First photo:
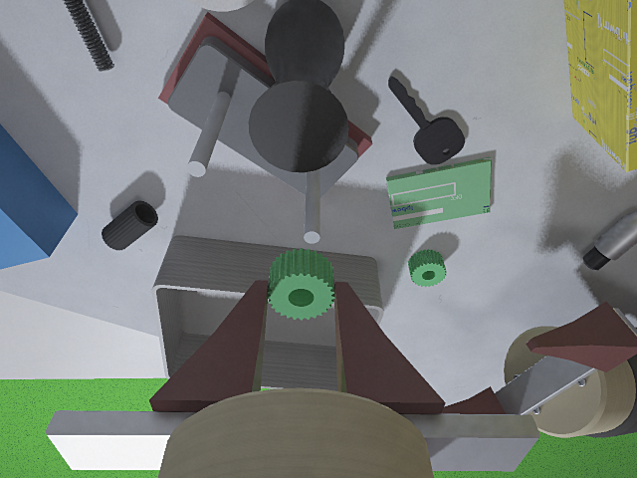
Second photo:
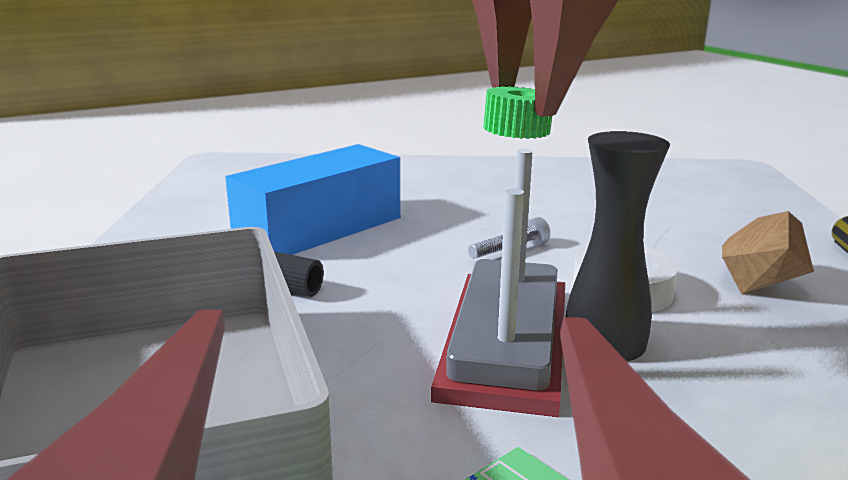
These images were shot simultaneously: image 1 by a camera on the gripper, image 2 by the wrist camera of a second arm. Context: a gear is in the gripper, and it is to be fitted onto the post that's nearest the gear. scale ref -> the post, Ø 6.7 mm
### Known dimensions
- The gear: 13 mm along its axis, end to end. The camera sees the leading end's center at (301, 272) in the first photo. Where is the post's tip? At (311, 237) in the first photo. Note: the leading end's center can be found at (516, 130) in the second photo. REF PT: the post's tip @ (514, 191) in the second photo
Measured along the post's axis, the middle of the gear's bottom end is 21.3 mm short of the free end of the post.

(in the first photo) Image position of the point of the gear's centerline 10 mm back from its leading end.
(301, 291)
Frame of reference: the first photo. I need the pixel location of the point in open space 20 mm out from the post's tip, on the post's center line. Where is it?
(311, 273)
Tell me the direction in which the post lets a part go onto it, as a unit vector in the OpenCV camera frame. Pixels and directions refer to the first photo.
[0.00, -0.67, 0.74]
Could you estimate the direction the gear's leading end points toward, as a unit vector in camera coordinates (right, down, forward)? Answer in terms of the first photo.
[-0.02, -0.63, 0.78]
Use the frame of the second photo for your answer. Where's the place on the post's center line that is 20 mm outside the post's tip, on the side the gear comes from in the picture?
(517, 136)
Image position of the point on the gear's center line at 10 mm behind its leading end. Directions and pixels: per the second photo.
(519, 101)
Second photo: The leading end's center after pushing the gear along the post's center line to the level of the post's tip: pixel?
(513, 187)
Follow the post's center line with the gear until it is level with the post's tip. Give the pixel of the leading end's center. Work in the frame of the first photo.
(303, 234)
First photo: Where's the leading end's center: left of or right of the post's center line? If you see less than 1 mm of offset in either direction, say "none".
left
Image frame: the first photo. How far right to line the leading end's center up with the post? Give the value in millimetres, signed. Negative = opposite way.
3.6
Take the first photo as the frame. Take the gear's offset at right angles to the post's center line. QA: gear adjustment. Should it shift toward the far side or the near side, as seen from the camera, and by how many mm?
Far side, 1.7 mm
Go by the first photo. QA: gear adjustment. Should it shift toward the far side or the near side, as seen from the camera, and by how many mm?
Far side, 1.7 mm
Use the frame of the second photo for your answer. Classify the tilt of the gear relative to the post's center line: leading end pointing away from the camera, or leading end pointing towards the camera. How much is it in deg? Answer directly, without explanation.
towards, 1°
